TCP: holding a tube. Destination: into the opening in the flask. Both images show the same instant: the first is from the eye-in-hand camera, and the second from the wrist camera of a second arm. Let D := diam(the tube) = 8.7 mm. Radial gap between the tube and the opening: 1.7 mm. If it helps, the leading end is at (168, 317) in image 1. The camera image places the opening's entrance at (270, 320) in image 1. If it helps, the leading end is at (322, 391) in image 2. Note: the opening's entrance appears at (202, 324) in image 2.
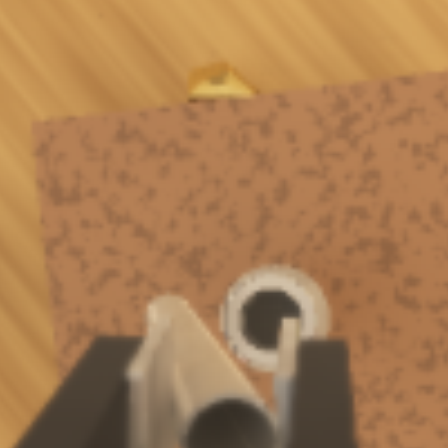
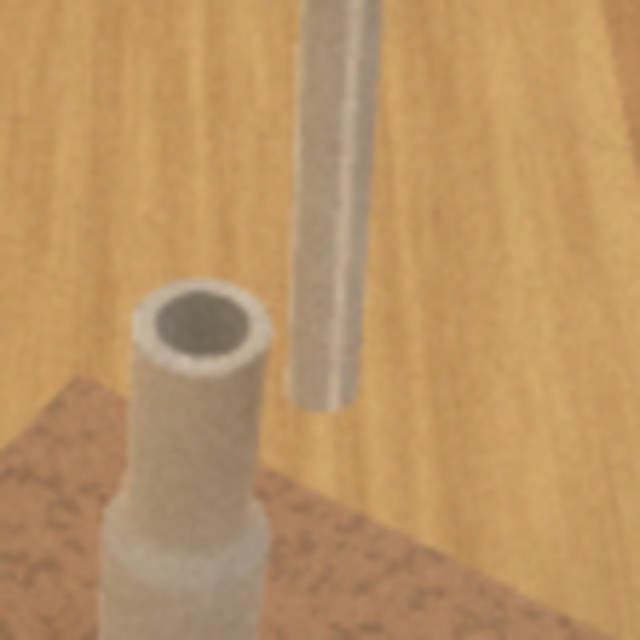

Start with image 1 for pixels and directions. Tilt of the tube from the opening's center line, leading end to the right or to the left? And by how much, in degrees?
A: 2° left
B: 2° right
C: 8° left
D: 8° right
C
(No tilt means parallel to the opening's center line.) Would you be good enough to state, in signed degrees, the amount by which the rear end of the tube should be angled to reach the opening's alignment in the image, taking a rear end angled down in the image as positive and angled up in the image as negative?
-4°
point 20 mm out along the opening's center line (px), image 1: (267, 320)
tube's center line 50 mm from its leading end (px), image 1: (181, 343)
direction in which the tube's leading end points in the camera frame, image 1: [-0.16, 0.18, 0.97]
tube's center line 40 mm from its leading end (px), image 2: (338, 73)
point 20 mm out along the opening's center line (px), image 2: (213, 191)
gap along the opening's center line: 1.4 mm
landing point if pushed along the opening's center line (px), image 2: (321, 399)
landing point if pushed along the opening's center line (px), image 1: (169, 317)
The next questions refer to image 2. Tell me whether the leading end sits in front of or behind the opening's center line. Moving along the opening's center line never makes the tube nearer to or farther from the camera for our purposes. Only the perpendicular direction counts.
in front
